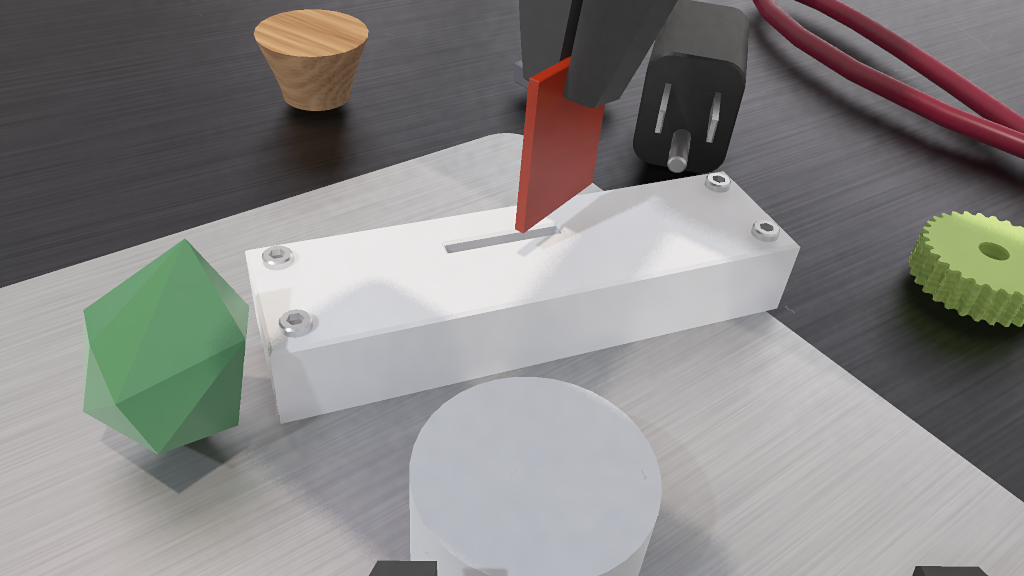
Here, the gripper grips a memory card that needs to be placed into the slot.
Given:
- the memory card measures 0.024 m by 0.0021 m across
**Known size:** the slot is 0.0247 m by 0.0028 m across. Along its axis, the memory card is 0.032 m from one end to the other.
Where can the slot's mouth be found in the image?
(504, 237)
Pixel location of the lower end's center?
(554, 206)
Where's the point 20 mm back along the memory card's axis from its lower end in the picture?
(566, 118)
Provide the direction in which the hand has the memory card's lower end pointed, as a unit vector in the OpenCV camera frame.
[-0.07, 0.76, 0.65]
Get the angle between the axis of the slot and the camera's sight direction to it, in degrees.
53 degrees
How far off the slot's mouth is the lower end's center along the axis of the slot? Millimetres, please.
6.4 mm
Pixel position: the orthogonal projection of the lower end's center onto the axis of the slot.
(506, 211)
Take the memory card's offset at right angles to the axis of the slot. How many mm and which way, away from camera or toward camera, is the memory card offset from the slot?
3.7 mm away from the camera.
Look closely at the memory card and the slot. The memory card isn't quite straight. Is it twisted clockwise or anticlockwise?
anticlockwise
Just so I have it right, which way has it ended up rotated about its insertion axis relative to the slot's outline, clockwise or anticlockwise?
Anticlockwise
